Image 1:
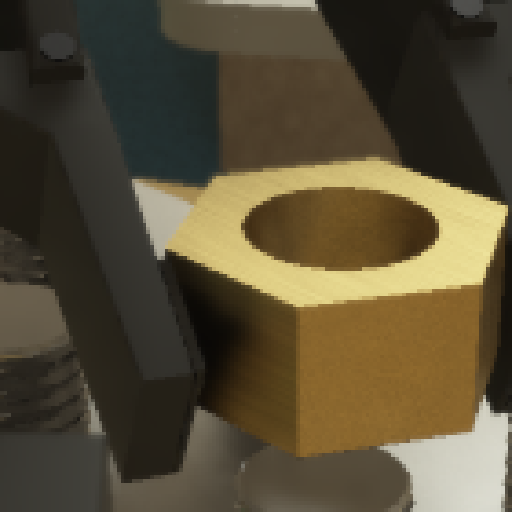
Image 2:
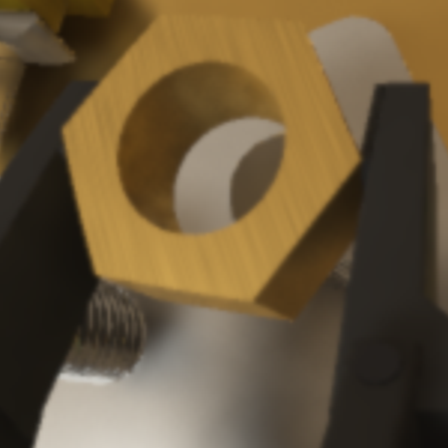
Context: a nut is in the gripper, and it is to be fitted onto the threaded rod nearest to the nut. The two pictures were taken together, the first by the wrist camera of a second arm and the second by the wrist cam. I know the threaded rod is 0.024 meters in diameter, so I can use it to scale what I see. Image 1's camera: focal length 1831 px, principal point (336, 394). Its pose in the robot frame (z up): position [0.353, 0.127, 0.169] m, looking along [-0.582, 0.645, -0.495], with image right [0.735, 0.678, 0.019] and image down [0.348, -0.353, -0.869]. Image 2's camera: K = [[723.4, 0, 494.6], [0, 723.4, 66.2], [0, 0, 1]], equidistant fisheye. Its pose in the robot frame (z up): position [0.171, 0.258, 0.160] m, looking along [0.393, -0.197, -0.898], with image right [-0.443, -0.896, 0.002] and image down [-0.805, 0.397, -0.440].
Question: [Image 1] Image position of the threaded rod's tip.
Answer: (324, 478)
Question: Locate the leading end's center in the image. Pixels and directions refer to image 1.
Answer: (338, 371)
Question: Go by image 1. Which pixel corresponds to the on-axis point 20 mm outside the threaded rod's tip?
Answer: (326, 342)
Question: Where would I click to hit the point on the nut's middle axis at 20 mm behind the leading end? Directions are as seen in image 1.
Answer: (341, 229)
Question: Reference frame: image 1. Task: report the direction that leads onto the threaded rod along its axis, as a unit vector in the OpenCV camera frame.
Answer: [-0.02, 0.87, 0.50]
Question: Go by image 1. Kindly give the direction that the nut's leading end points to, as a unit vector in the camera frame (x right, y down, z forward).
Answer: [-0.02, 0.87, 0.50]
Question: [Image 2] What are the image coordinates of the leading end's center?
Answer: (244, 190)
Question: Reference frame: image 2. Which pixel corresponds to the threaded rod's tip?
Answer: (288, 191)
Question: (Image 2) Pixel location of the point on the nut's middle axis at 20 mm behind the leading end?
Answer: (198, 145)
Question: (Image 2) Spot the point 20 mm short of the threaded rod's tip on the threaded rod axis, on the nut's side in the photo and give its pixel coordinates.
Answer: (253, 153)
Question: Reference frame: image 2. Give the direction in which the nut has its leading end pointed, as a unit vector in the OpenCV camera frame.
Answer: [-0.01, 0.44, 0.90]
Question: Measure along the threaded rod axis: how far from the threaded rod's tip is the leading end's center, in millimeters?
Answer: 13.4 mm
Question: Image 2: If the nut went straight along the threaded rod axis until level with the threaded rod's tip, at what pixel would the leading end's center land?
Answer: (268, 212)
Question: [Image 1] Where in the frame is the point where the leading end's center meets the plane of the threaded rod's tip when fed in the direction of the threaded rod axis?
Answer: (336, 459)
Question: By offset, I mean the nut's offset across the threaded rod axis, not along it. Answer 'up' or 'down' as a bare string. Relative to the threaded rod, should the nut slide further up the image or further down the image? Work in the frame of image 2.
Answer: up
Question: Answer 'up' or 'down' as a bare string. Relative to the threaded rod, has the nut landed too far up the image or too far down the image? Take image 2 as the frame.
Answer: down
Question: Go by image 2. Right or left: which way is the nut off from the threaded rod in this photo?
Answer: It's off to the left.
